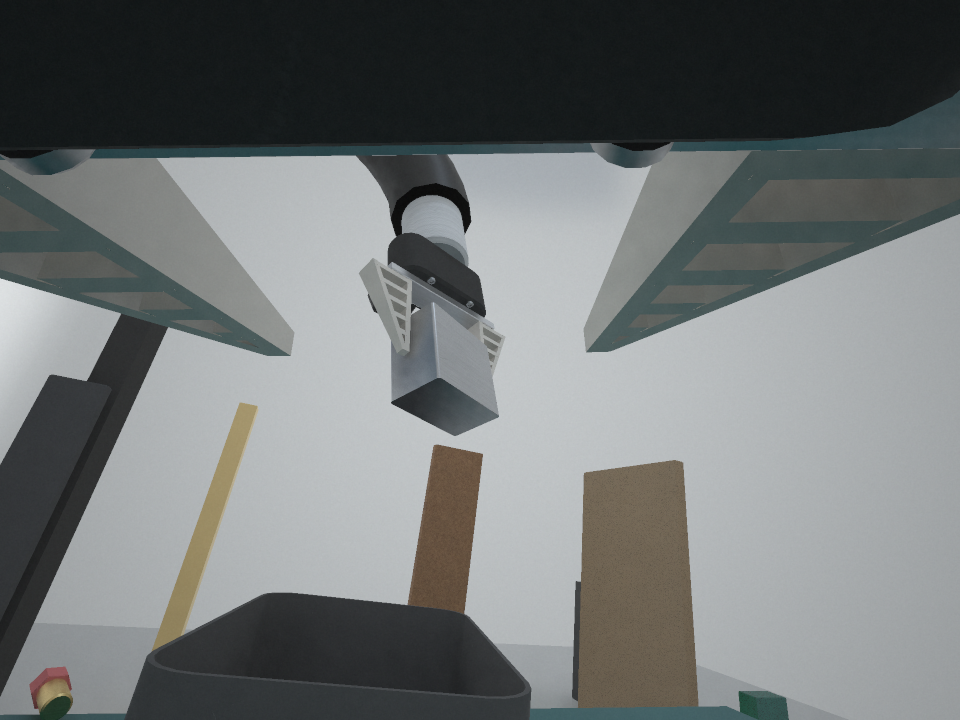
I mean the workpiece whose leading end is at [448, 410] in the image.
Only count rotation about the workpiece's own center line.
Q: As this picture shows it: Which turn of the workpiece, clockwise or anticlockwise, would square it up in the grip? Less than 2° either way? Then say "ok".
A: anticlockwise
